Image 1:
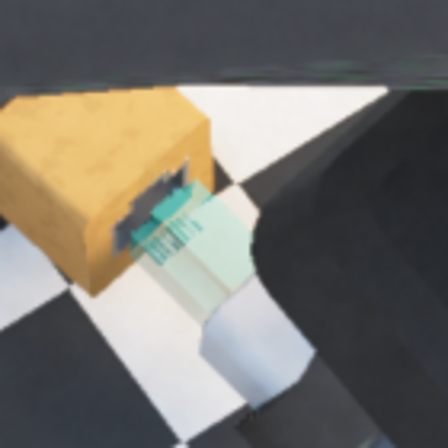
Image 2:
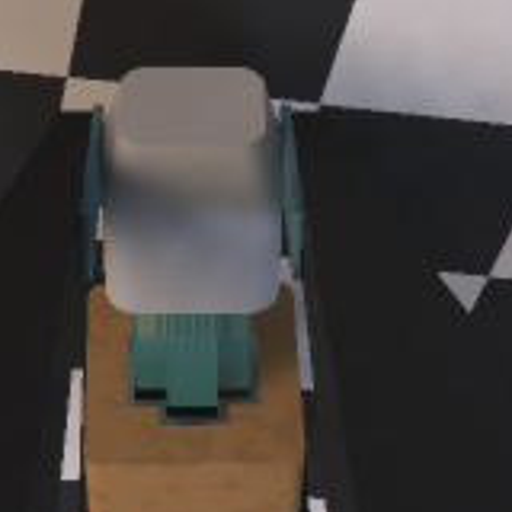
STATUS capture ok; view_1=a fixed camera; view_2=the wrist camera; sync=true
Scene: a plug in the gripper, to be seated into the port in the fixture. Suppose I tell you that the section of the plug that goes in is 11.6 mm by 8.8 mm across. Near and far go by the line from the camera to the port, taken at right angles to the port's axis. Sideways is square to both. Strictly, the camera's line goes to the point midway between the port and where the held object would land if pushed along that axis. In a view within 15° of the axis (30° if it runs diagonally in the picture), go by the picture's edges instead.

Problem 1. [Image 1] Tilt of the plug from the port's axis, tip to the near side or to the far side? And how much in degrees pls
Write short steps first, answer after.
If it were straight, the plug would be seen about 70° from end-on
It's seen about 76° from end-on
Its back end leans 76 - 70 = 6° to the far side, so its tip points to the near side
Answer: 6 deg to the near side
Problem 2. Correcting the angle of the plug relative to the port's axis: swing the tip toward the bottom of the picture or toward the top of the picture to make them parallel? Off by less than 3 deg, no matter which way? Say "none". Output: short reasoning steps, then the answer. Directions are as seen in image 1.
Tip at x=161, y=216
20 mm back along its center line: x=272, y=324
If it were straight, that would be at x=273, y=317
The difference has a component of 5.6 px toward the bottom of the picture
At about 8.0 px/mm, that's 5.6 / 8.0 = 0.7 mm
Its back end leans asin(0.7 / 20) = 2° that way, so its tip points toward the top of the picture
Answer: none
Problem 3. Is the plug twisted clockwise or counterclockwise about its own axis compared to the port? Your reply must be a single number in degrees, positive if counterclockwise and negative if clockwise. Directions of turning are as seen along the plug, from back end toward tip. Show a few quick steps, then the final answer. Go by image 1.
Across its tip, its midline runs from x=129, y=245 to x=194, y=187
Matched to the port, that would run from x=128, y=245 to x=194, y=187
So it's rolled about 1° clockwise
Answer: -1
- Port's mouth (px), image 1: x=150, y=209
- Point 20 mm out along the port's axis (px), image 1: x=261, y=309
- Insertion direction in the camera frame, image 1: [-0.69, -0.57, 0.44]
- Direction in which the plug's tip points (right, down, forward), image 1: [-0.69, -0.63, 0.35]
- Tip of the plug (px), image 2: x=192, y=364
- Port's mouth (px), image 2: x=192, y=369
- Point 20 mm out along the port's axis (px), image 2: x=192, y=253
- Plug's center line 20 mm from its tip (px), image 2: x=192, y=229
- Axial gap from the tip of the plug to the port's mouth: 2.1 mm
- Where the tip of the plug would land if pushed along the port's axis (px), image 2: x=192, y=376
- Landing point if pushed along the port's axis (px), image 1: x=150, y=205
